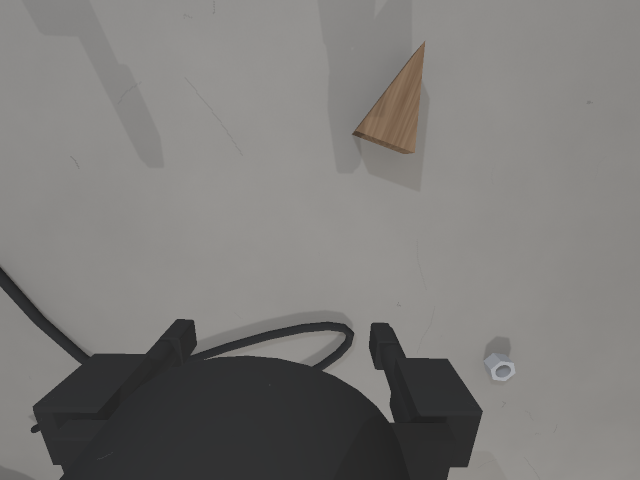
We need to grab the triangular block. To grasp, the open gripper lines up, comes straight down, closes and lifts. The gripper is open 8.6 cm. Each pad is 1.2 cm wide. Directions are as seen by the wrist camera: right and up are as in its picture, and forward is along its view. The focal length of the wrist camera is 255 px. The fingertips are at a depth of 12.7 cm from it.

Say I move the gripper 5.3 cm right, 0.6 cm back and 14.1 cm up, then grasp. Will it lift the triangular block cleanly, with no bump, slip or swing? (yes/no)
yes

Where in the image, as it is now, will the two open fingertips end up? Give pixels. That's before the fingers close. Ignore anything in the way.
(302, 35) and (483, 42)

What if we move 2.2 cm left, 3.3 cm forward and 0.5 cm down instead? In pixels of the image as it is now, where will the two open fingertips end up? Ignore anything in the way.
(187, 320) and (325, 322)

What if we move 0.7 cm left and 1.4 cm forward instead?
(196, 323) and (352, 326)
